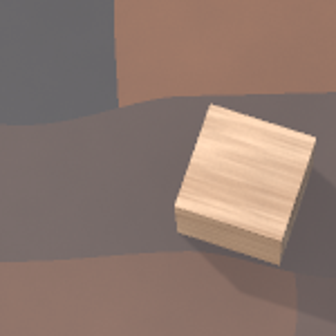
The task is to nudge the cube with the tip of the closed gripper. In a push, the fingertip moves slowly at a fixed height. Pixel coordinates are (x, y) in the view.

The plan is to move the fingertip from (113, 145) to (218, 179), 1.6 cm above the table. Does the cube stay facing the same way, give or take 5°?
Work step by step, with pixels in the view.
In the view, it goes mostly right.
The center of mass is at (245, 185).
The push's line passes through the center of mass.
Pushing right, through the center of mass, slides it with almost no turn.
Answer: Yes.
